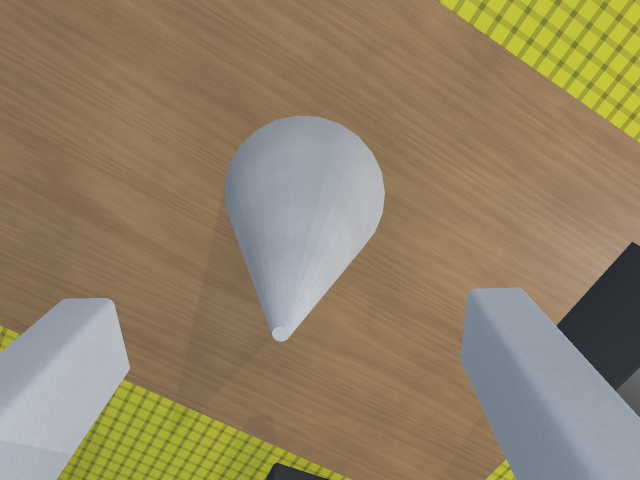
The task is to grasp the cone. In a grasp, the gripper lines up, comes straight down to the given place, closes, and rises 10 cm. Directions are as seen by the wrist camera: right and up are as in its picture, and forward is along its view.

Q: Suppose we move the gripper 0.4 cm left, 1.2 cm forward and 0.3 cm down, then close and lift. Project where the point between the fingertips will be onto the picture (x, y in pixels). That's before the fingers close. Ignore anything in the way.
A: (277, 334)

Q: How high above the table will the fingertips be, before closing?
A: 10.8 cm

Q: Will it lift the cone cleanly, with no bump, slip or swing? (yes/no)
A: yes

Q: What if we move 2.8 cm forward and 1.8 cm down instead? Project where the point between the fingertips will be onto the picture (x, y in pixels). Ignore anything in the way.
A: (297, 372)

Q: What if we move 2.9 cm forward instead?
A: (297, 310)

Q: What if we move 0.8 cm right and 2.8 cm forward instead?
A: (323, 311)
